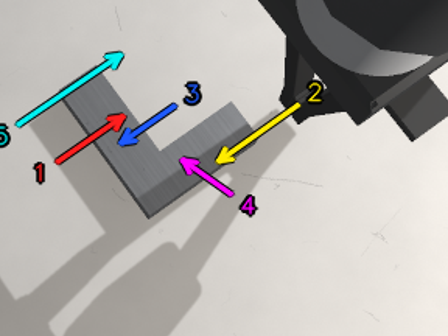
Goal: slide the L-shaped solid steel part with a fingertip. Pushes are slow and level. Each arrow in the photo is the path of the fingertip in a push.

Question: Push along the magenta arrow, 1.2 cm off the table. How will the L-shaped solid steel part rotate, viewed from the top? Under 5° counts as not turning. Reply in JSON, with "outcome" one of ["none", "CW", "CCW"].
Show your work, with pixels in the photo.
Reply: The push goes from [230, 194] to [183, 160].
In the photo, it goes mostly left.
The center of mass is at [153, 144].
The push's line passes through the center of mass.
Pushing left, through the center of mass, slides it with almost no turn.
Answer: {"outcome": "none"}
